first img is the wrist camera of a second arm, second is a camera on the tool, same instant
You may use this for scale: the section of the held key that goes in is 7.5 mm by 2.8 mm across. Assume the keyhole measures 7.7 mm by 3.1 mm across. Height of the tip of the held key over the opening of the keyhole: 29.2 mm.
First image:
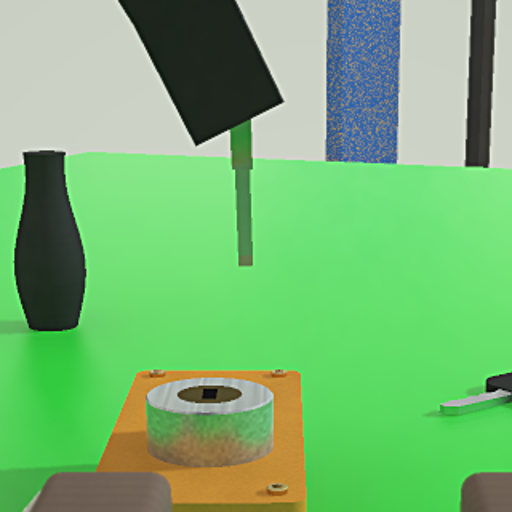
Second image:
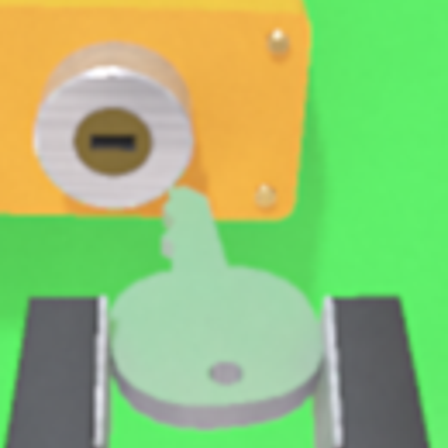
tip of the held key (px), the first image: (245, 264)
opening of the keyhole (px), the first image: (209, 394)
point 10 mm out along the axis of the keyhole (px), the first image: (208, 347)
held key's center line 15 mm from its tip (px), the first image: (243, 188)
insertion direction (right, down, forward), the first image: [-0.01, 0.96, 0.28]
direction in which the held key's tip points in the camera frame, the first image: [0.01, 0.91, 0.41]
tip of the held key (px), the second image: (176, 195)
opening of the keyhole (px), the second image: (113, 142)
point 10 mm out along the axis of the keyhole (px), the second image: (110, 173)
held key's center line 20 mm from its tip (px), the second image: (198, 282)
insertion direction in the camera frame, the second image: [0.02, -0.53, 0.84]
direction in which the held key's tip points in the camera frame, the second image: [-0.12, -0.55, 0.83]
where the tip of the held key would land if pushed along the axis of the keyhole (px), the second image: (175, 100)
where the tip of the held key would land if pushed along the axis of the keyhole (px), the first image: (247, 408)
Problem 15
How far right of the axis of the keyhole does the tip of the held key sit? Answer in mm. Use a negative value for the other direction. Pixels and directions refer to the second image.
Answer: +10.0
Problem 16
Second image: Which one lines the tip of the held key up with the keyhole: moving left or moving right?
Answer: left
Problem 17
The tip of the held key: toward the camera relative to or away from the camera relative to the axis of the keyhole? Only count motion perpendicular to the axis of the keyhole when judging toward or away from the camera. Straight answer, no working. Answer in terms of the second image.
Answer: toward
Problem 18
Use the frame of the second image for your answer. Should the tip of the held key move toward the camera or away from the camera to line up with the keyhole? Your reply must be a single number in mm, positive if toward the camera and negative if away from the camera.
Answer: -8.3
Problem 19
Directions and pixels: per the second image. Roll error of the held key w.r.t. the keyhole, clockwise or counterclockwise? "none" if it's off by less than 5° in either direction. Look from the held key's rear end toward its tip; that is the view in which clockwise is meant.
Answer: none
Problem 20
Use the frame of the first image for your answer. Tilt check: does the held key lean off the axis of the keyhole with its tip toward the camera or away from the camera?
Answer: away
